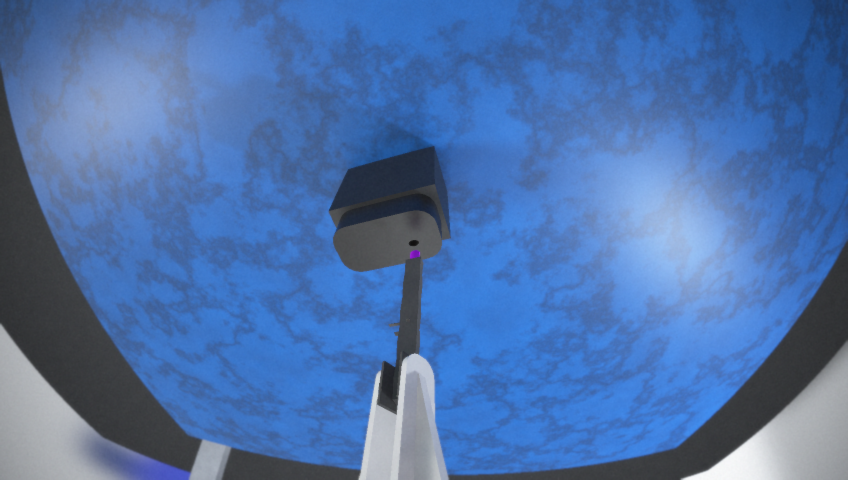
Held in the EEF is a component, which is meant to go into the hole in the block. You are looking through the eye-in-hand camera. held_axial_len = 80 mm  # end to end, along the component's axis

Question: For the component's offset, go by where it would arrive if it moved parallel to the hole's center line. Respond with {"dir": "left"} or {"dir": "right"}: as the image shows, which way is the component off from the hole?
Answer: {"dir": "right"}

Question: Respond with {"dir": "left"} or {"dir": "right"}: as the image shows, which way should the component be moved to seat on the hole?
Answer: {"dir": "left"}

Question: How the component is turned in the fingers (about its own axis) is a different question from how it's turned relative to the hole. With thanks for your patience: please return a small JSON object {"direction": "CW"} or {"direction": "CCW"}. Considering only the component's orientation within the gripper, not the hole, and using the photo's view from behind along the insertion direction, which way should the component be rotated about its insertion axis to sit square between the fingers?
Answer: {"direction": "CCW"}

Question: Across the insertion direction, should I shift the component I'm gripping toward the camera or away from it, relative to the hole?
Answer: I should shift it away from the camera.

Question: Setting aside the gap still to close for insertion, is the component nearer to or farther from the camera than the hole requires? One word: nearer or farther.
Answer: nearer
